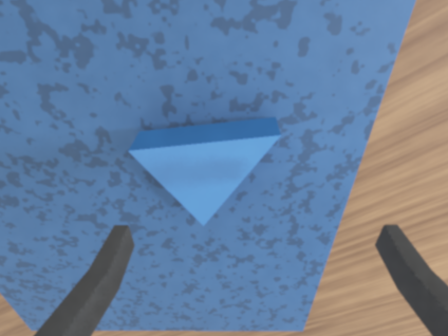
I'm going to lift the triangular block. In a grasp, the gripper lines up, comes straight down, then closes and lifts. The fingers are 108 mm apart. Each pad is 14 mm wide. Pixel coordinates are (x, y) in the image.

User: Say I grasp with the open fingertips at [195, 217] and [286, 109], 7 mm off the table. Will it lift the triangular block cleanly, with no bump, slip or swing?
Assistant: Yes.
